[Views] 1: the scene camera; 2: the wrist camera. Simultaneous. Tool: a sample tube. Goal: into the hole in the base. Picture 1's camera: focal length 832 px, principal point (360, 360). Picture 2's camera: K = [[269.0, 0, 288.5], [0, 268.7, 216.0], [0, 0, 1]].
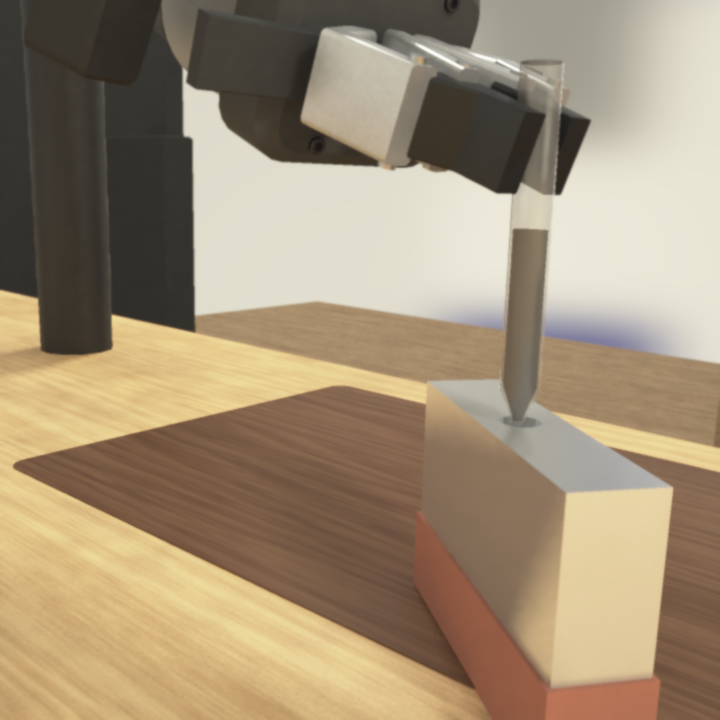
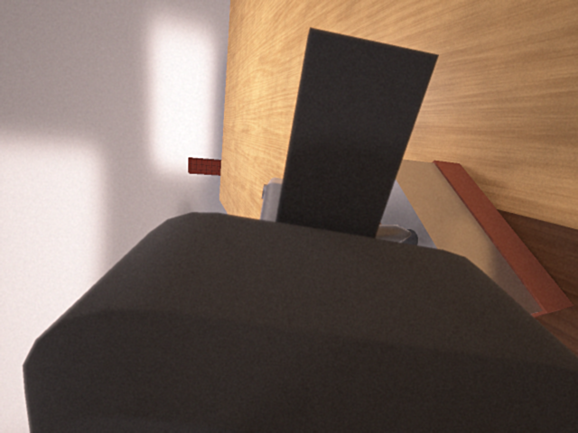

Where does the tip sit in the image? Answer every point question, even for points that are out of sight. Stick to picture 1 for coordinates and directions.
(517, 423)

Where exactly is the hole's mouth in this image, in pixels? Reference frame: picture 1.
(520, 421)

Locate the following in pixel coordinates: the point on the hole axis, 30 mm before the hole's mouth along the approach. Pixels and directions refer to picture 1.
(528, 303)

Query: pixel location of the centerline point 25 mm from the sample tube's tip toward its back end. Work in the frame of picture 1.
(524, 324)

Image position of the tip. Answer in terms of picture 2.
(409, 233)

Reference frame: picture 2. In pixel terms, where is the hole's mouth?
(409, 239)

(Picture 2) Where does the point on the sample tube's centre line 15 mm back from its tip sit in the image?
(386, 234)

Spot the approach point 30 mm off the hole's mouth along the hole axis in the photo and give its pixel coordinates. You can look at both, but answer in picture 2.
(361, 241)

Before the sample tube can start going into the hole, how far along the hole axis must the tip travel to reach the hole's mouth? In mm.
0 mm

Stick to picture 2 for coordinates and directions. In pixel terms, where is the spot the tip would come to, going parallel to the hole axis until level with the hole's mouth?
(409, 233)

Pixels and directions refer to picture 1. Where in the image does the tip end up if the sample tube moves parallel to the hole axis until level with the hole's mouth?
(517, 424)

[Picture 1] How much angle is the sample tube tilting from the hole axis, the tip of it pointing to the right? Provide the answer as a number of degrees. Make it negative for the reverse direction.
0

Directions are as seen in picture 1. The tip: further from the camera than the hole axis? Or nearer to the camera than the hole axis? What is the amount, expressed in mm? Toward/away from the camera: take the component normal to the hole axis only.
3 mm nearer

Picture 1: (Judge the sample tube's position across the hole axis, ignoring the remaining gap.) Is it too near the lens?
Yes
